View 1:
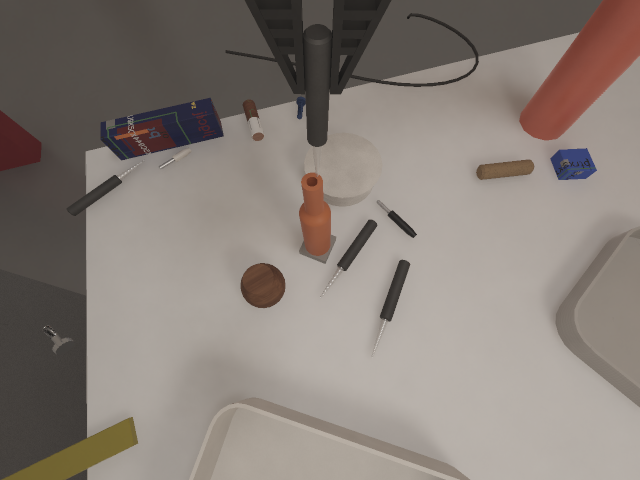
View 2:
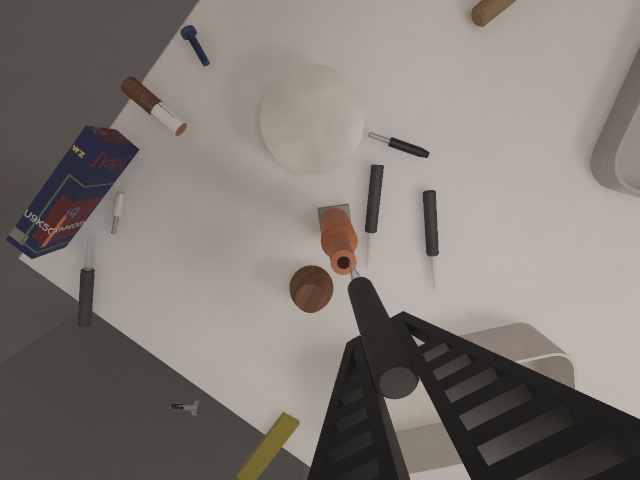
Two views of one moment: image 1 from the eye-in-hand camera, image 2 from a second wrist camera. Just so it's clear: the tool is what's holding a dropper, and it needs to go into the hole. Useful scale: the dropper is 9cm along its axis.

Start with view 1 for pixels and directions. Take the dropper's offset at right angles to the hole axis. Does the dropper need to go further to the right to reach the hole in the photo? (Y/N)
N

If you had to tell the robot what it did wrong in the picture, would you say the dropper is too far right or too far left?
I'd say it's too far right.

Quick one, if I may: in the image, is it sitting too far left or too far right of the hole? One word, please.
right

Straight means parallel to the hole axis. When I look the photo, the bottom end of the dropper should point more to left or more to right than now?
right

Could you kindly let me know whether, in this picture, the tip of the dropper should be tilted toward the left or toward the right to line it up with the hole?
The tip should be tilted toward the right.
